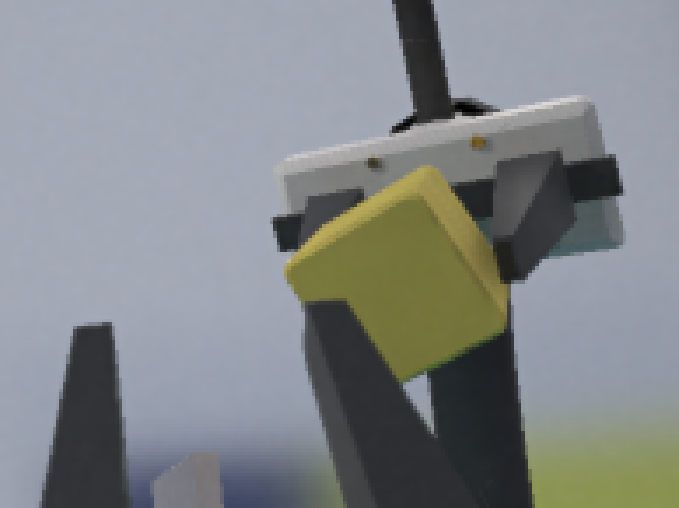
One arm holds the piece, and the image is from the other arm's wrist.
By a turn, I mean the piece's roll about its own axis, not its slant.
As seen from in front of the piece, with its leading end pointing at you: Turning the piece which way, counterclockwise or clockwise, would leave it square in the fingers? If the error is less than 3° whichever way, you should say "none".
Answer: Clockwise
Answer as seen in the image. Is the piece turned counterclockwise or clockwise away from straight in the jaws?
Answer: Counterclockwise
